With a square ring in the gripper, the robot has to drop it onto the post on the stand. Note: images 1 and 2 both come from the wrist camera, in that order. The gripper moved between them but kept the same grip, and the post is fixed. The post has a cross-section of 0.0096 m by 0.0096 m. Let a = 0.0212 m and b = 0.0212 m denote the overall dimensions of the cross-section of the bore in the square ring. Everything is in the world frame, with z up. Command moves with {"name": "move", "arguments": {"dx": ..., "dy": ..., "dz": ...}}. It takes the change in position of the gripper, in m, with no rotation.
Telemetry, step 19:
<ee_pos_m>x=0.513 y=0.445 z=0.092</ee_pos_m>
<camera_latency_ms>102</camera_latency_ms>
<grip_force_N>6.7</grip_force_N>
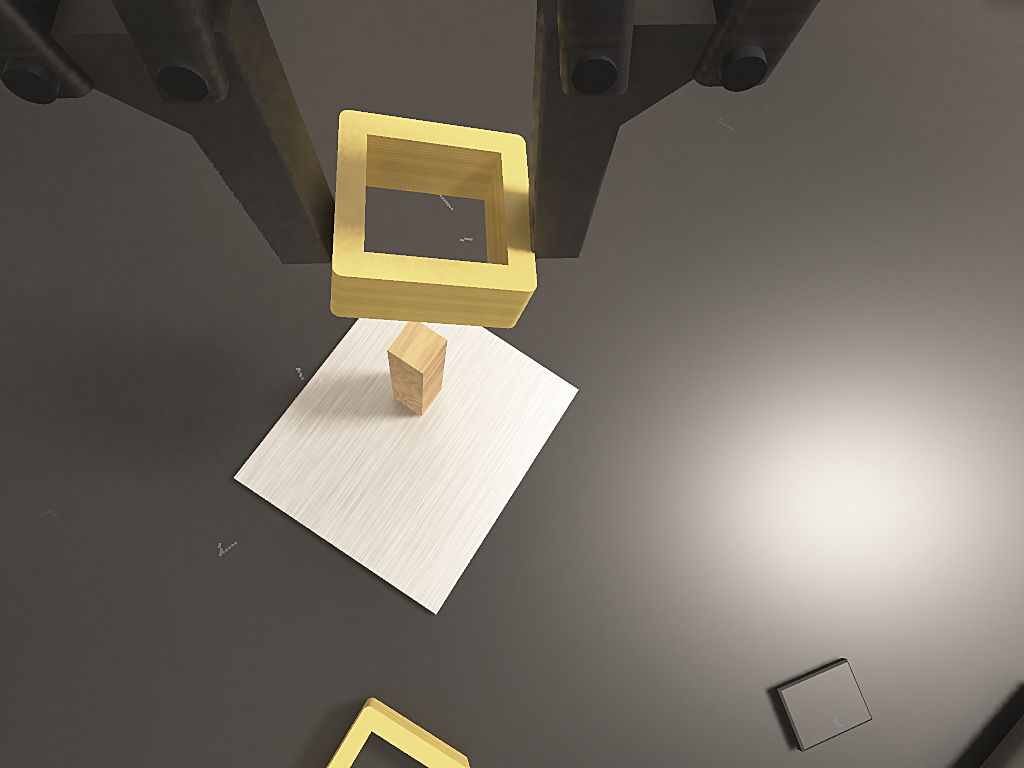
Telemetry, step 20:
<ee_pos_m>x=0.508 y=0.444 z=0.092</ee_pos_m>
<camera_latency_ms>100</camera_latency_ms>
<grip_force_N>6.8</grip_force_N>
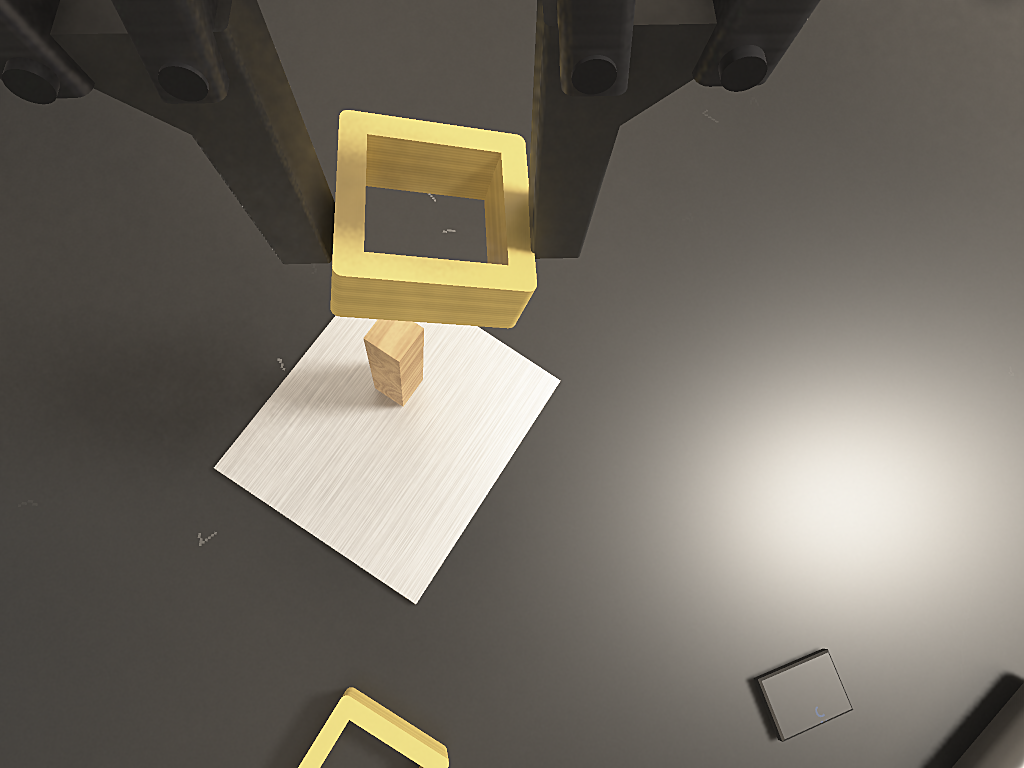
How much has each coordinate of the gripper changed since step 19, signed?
x=-0.005 y=-0.001 z=0.000

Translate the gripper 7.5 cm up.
{"name": "move", "arguments": {"dx": 0.000, "dy": 0.000, "dz": 0.075}}
